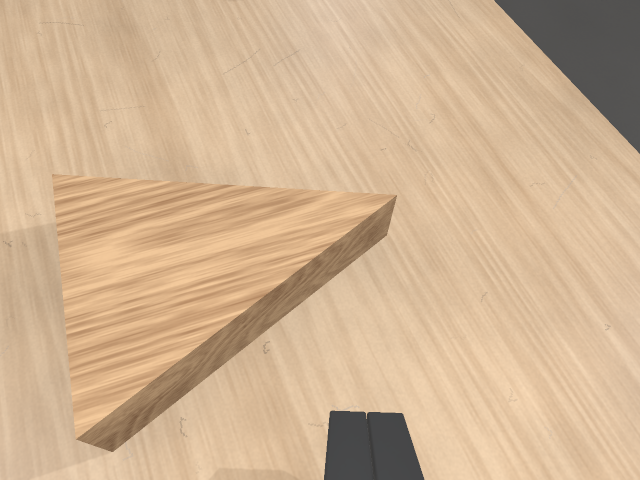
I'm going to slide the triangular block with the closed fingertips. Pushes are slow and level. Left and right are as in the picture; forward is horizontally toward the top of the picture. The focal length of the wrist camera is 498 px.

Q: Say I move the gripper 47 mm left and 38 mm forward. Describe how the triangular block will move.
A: It slides, and turns clockwise by about 30° (seen from above).
